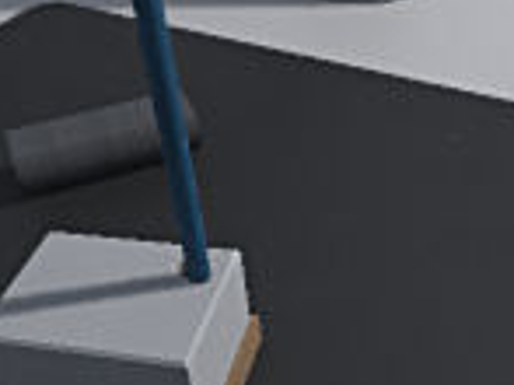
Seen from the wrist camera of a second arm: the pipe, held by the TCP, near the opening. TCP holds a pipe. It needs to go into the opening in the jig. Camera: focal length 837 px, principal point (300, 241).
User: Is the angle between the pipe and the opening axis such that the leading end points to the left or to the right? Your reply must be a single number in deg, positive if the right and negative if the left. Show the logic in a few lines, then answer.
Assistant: Leading end at (199, 276)
50 mm back along its center line: (167, 105)
If it were straight, that would be at (167, 105)
The difference has a component of 0.0 px to the left
At about 4.6 px/mm, that's 0.0 / 4.6 = 0.0 mm
Its top leans asin(0.0 / 50) = 0° that way
Answer: 0

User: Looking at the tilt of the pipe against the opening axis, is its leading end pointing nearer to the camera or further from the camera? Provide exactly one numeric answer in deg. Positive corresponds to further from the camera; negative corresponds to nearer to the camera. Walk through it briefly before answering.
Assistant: Leading end at (199, 276)
50 mm back along its center line: (167, 105)
If it were straight, that would be at (167, 105)
The difference has a component of 0.0 px further from the camera
At about 2.23 px/mm, that's 0.0 / 2.23 = 0.0 mm
Its top leans asin(0.0 / 50) = 0° that way
Answer: 0

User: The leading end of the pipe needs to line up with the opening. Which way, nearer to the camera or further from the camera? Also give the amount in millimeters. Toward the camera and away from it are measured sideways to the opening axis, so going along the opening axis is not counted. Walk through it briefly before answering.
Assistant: Leading end at (199, 276), opening at (186, 267)
Gap along the axis ≈ 0.2 mm
Pushed straight in, it lands at (199, 277)
Its miss has a component of 12.4 px nearer to the camera
Scale that way ≈ 2.48 px/mm
Offset = 12.4 / 2.48 = 5.0 mm
Answer: 5.0 mm further
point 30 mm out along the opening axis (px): (167, 171)
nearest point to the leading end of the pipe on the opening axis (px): (186, 266)
